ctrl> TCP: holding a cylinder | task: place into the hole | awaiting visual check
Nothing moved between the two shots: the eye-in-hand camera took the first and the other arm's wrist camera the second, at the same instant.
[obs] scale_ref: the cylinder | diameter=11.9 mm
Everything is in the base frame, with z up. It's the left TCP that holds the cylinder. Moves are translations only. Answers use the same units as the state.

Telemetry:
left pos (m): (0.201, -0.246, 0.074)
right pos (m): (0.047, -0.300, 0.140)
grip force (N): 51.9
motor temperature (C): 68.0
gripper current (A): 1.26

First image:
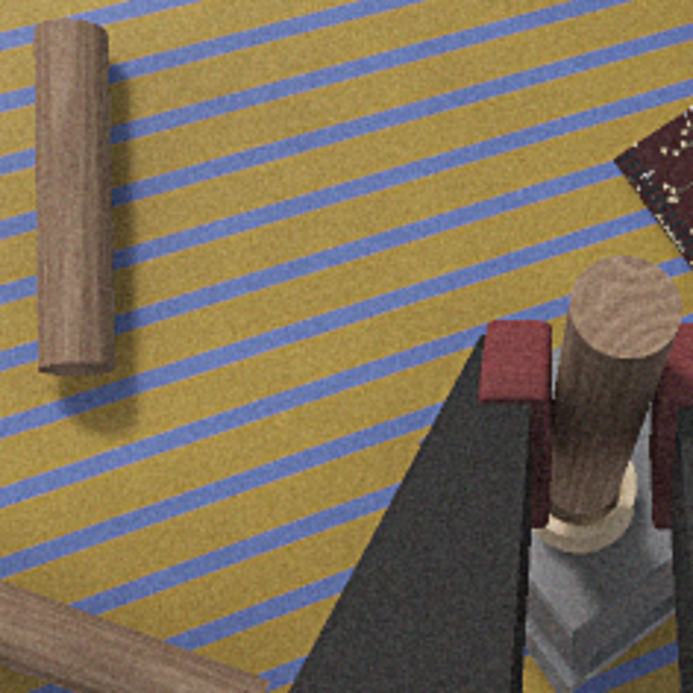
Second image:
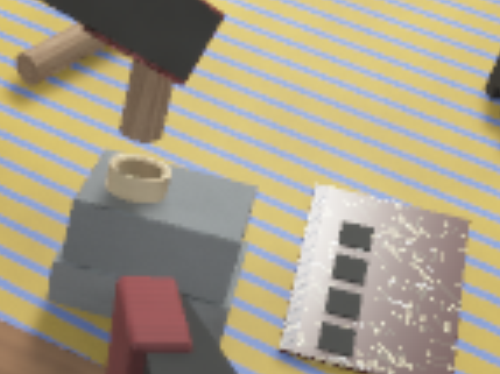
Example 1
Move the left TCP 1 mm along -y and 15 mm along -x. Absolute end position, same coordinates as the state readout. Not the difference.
(0.186, -0.247, 0.074)
